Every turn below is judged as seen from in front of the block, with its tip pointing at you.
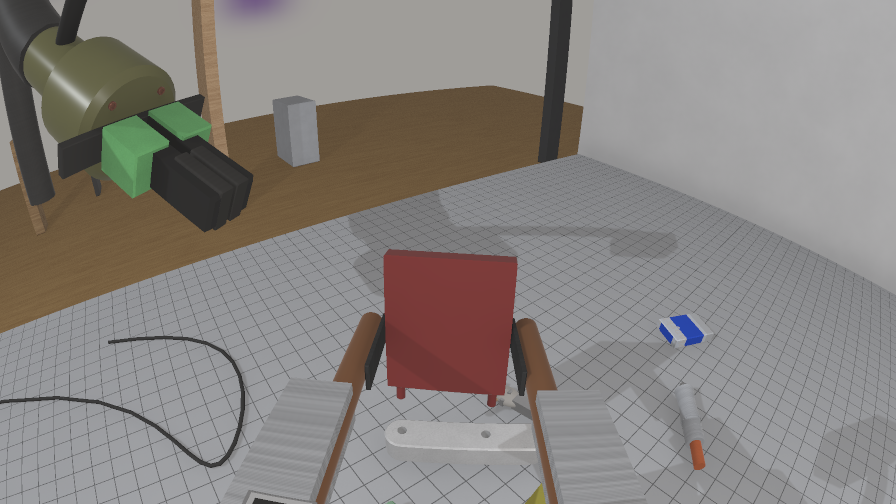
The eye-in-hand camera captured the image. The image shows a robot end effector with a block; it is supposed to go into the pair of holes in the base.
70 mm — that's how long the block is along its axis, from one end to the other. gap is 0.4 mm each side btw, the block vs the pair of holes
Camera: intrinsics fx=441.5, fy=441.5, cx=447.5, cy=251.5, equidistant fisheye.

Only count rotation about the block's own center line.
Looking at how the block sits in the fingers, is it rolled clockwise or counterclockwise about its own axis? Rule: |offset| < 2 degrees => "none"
Counterclockwise

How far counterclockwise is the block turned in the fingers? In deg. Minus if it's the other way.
+4
